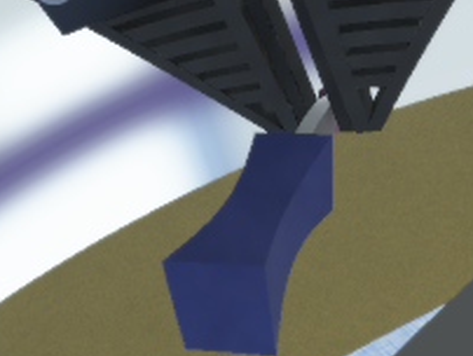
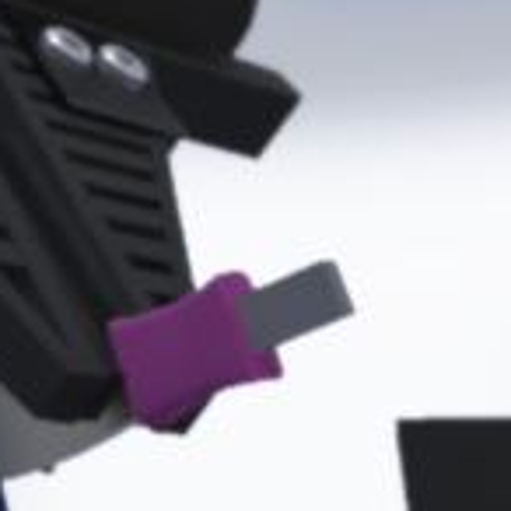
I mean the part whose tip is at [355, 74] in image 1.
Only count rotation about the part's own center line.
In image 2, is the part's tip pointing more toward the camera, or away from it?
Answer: toward
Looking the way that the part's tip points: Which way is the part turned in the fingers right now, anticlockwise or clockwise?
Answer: clockwise
